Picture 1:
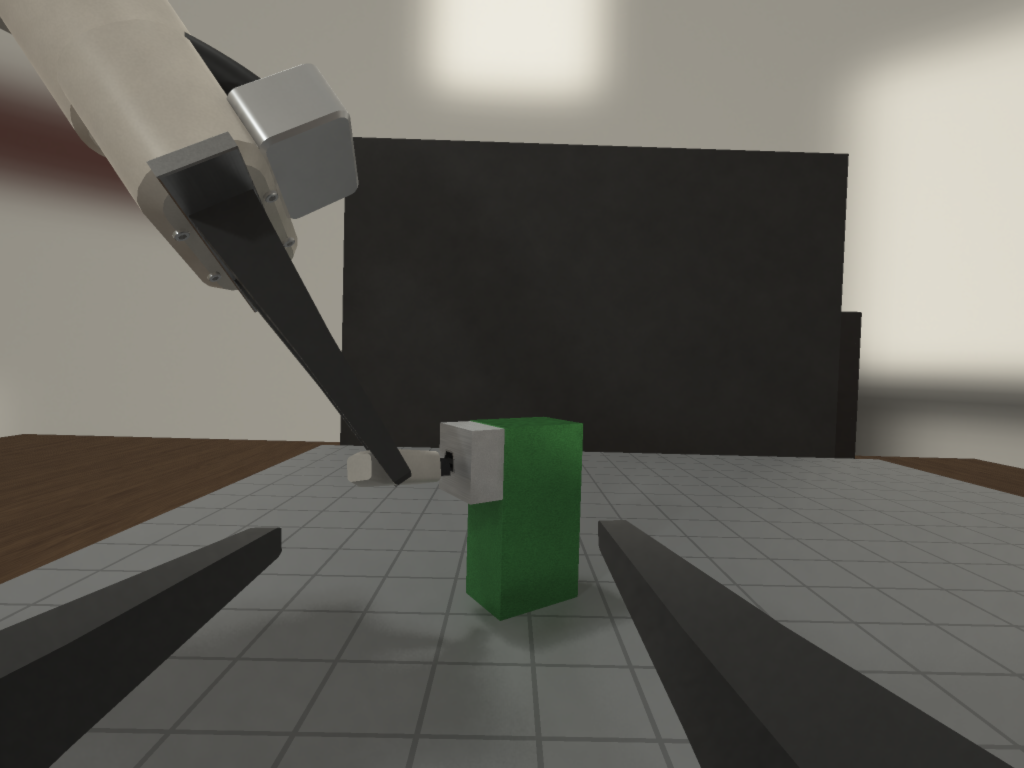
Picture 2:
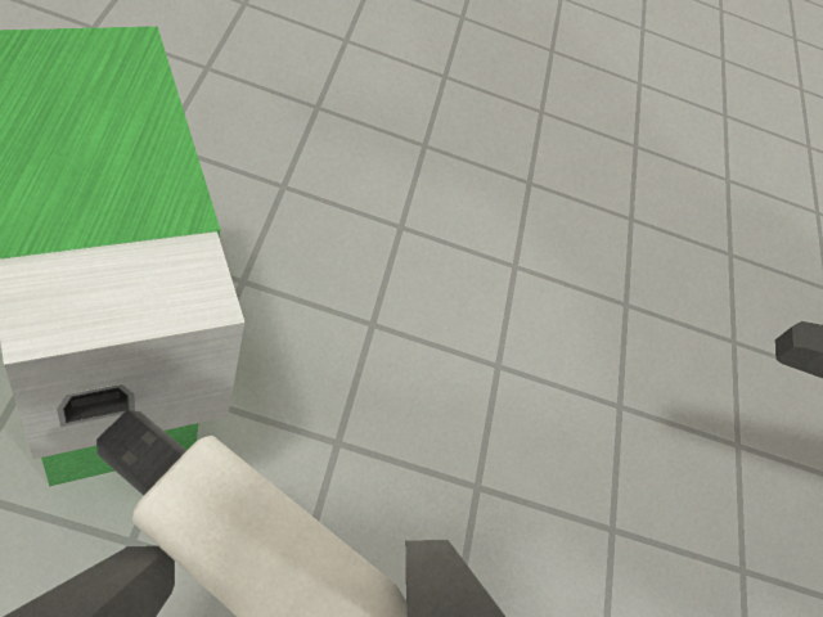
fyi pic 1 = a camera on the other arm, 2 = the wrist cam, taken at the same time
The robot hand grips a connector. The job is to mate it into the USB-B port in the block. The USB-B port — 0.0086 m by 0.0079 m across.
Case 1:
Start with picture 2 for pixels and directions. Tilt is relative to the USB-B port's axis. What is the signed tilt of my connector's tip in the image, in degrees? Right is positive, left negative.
-30°
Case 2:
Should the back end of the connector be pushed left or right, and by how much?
Left, 30°
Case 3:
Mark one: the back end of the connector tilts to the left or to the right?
right
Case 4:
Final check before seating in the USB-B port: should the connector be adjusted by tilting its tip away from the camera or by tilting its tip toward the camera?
It should be adjusted by tilting its tip 10° toward the camera.
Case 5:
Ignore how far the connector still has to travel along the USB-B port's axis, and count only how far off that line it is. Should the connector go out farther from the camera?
No
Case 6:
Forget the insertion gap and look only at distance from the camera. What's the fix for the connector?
Move it toward the camera.
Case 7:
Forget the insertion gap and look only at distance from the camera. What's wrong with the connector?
Too far from the camera.
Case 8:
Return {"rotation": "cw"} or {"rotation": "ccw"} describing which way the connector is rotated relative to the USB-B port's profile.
{"rotation": "ccw"}
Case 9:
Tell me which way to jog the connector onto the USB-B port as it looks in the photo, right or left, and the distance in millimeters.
Left, 2.2 millimeters
